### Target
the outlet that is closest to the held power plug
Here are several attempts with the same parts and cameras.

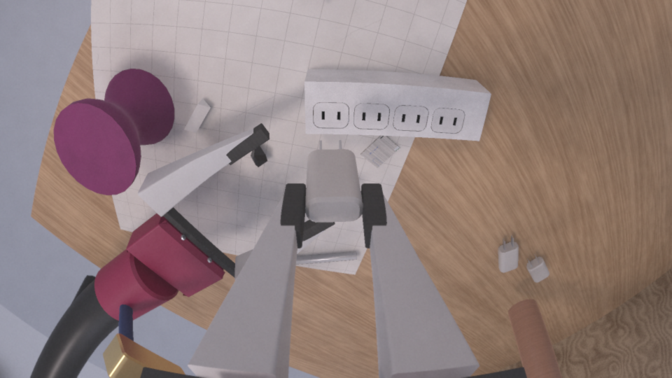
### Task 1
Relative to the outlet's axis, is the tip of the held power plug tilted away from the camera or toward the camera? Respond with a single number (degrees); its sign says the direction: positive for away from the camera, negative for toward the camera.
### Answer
-2
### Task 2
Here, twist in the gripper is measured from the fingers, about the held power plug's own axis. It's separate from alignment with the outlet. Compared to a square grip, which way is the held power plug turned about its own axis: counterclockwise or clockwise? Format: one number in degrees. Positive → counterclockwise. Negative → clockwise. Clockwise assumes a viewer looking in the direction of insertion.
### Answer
0
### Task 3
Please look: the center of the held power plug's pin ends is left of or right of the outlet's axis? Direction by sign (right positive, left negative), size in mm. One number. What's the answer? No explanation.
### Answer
-0.1
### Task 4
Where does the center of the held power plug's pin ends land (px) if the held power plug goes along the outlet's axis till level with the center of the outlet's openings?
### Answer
(331, 110)
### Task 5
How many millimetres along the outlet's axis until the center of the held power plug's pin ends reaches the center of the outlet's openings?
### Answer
55.9 mm

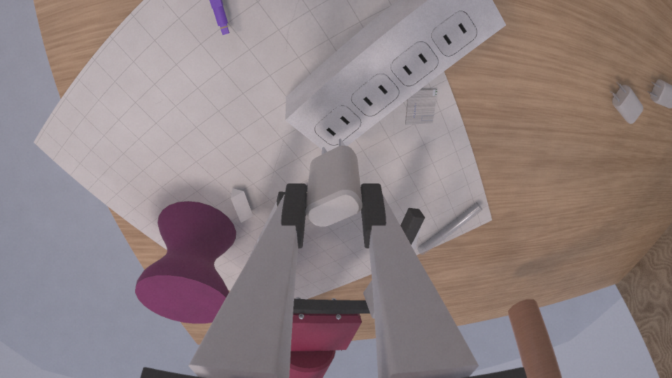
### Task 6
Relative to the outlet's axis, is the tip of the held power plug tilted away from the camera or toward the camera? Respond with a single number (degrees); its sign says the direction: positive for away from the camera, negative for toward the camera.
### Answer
6
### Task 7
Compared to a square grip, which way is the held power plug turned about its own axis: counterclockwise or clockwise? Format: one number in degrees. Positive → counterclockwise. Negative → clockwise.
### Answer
30
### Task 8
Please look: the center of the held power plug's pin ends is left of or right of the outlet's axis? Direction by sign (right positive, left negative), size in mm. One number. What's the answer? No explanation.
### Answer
-5.6
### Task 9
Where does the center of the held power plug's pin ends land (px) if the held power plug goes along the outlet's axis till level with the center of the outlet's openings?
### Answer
(331, 136)
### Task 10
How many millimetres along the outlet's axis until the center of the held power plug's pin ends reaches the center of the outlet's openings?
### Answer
11.7 mm

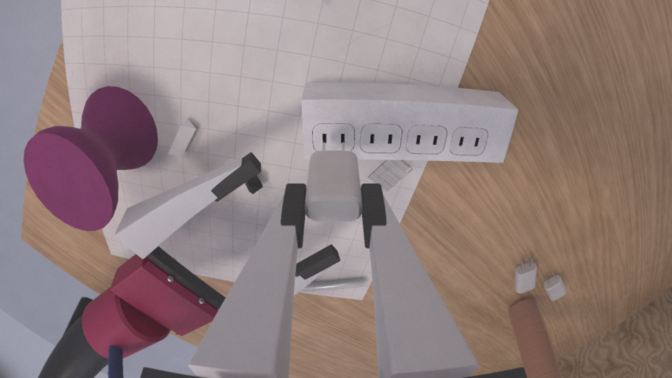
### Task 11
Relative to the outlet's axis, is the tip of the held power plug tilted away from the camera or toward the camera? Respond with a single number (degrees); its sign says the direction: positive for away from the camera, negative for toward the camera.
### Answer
0
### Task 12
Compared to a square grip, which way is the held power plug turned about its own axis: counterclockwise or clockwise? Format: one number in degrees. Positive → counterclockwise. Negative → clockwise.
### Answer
0
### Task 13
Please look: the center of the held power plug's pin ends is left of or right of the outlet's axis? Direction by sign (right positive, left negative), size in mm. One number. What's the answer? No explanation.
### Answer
0.0
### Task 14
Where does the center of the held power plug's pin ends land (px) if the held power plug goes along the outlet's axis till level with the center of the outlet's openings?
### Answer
(333, 138)
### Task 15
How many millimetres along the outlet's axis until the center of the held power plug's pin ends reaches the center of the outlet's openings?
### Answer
11.0 mm

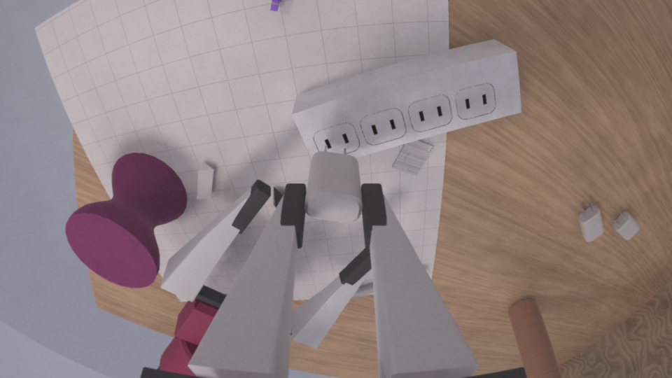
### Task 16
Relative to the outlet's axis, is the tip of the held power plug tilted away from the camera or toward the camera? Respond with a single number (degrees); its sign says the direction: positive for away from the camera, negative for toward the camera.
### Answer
4
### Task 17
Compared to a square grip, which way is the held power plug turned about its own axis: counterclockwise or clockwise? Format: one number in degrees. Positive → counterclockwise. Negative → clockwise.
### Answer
-9
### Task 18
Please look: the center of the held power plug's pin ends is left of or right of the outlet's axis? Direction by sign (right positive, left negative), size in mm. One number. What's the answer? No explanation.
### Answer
-1.5
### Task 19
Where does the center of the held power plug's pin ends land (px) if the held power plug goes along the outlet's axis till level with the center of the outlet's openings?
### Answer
(334, 145)
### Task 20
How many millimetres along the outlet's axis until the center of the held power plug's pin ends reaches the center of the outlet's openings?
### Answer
6.5 mm

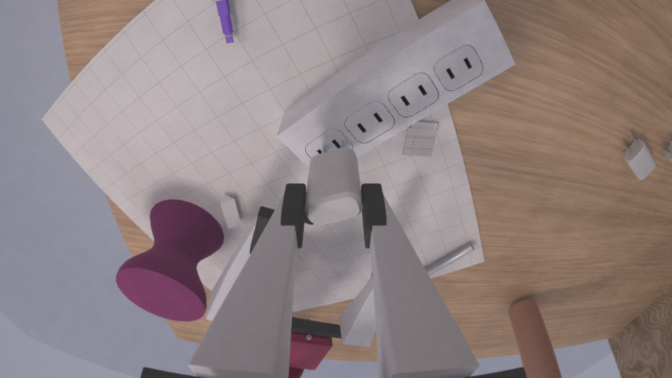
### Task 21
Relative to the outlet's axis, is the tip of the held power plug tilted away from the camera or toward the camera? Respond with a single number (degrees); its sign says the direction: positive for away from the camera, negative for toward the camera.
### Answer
3
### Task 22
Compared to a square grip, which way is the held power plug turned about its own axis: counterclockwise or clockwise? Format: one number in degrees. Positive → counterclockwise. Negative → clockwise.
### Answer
18
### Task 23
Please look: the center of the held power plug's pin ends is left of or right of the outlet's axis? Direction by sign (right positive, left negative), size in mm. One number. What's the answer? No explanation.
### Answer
3.0
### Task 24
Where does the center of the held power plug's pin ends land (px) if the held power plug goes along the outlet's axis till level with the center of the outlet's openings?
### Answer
(333, 145)
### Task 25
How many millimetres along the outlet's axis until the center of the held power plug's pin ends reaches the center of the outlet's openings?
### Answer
0.5 mm
